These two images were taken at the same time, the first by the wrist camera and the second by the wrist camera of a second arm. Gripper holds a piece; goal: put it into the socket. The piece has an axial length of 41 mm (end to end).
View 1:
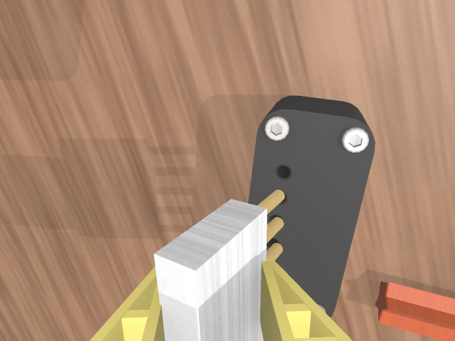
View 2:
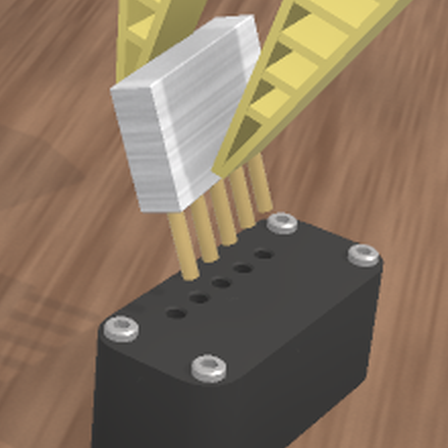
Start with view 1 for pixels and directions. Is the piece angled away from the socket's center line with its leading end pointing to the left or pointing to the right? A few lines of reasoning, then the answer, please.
Leading end at (277, 248)
30 mm back along its center line: (215, 318)
If it were straight, that would be at (259, 328)
The difference has a component of 46.4 px to the left
At about 4.98 px/mm, that's 46.4 / 4.98 = 9.3 mm
Its back end leans asin(9.3 / 30) = 18° that way, so its leading end points to the right
Final answer: Right
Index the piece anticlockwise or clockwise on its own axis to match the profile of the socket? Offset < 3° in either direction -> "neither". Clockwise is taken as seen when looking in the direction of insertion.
Clockwise
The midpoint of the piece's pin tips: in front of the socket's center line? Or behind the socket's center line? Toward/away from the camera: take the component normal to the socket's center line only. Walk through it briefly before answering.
View 1: leading end at (277, 248), socket at (275, 221)
View 2: leading end at (229, 241), socket at (220, 281)
Let g be the gap along the axis, d the offset away from view 1's camera, and s the offset to the right in view 1
s ≈ 2.4 mm
In view 1 it looks 6.7 mm out along the axis: 0.47 g + 0.88 d - 0.02 s = 6.7
In view 2 it looks 8.1 mm out along the axis: 0.86 g - 0.41 d - 0.29 s = 8.1
Solving: g = 11.1 mm, d = 1.8 mm
Final answer: Behind
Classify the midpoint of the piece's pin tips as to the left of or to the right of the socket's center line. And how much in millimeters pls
2.4 mm right
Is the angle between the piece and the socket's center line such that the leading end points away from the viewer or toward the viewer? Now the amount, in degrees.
5° toward
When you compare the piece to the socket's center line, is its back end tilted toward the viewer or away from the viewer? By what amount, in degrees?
5° away
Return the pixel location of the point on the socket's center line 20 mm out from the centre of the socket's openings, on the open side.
(265, 258)
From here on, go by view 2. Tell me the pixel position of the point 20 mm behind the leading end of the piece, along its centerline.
(207, 149)
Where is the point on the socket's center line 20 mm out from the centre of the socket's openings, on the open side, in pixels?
(229, 195)
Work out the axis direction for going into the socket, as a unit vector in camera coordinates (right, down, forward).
[-0.09, 0.88, 0.47]
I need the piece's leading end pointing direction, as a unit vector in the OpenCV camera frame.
[0.21, 0.91, 0.36]
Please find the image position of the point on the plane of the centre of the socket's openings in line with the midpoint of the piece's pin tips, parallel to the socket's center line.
(224, 289)
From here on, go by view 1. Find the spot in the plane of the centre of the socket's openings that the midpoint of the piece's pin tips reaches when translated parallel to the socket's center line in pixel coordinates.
(281, 228)
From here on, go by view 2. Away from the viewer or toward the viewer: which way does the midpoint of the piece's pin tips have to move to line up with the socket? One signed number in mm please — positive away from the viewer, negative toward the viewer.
2.8
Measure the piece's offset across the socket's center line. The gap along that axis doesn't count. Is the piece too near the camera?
Yes
